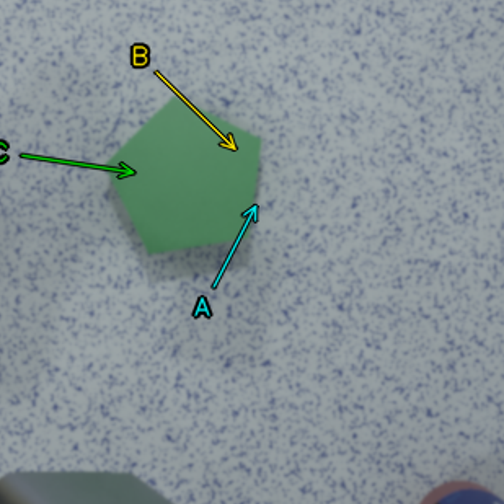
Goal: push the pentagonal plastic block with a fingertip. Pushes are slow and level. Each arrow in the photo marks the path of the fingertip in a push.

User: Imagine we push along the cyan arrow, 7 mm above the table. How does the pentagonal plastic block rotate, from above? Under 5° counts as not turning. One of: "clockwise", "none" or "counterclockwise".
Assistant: counterclockwise
